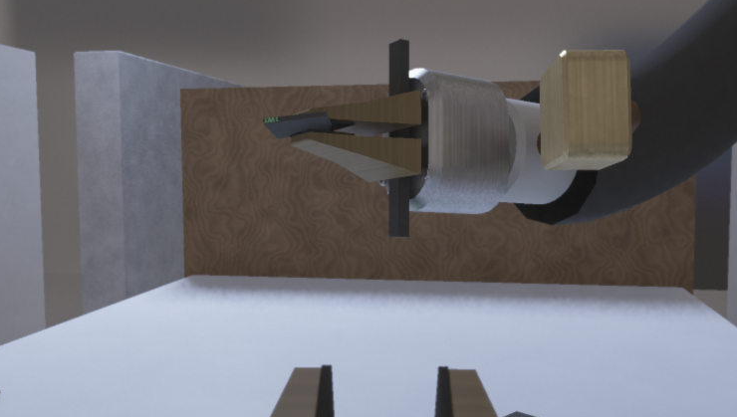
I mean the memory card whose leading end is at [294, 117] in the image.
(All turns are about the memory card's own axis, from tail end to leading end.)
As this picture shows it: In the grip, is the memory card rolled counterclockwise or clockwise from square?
counterclockwise
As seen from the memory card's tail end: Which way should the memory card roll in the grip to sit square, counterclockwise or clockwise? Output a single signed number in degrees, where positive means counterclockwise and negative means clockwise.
6
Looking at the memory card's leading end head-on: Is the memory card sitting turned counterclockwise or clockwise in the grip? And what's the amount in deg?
counterclockwise, 6°
